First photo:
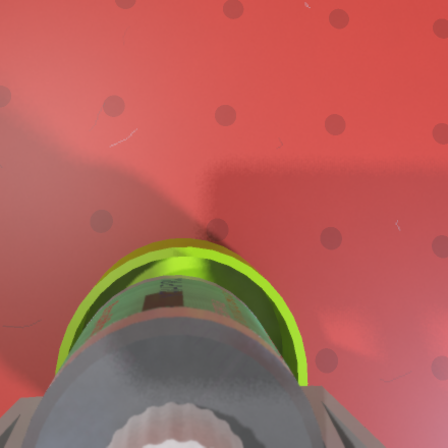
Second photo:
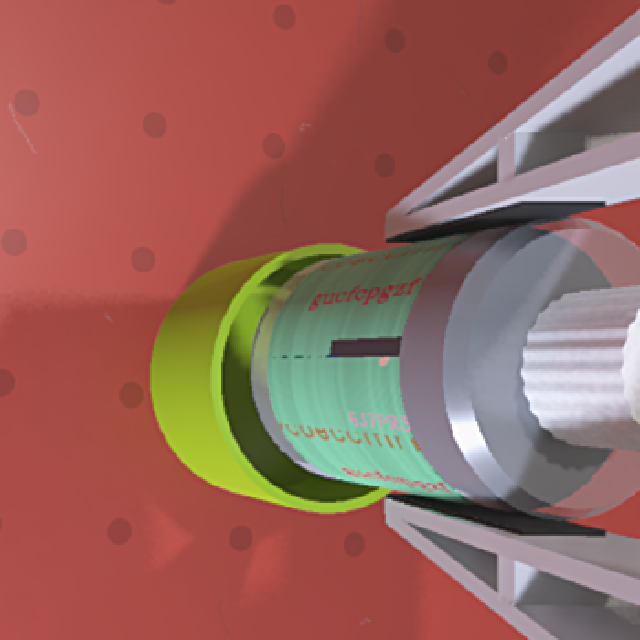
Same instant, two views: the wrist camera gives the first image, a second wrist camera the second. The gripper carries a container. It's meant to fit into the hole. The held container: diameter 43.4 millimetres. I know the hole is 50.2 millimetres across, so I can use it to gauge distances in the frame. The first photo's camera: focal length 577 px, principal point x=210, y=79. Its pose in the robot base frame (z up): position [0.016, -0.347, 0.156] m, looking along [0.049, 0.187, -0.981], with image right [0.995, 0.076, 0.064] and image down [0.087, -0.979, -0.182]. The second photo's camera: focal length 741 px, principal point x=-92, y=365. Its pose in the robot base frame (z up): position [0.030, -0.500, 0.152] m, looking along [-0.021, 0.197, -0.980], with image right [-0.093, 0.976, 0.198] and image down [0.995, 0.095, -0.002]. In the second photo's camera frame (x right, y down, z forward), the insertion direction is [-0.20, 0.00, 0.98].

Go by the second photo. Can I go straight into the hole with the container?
Yes. It's lined up and straight, so push it straight in.
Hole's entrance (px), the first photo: x=183, y=377
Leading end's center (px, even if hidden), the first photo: x=173, y=380
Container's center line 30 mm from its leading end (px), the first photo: x=173, y=442
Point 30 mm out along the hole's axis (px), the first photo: x=186, y=437
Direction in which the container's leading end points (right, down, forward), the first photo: [-0.06, 0.18, 0.98]
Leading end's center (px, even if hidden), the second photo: x=340, y=368
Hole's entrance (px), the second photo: x=332, y=378
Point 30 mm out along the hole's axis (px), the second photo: x=472, y=381
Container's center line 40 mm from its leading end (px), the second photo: x=552, y=368
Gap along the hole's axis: 2 mm
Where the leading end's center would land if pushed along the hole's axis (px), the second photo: x=332, y=368
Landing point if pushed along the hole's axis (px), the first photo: x=173, y=377
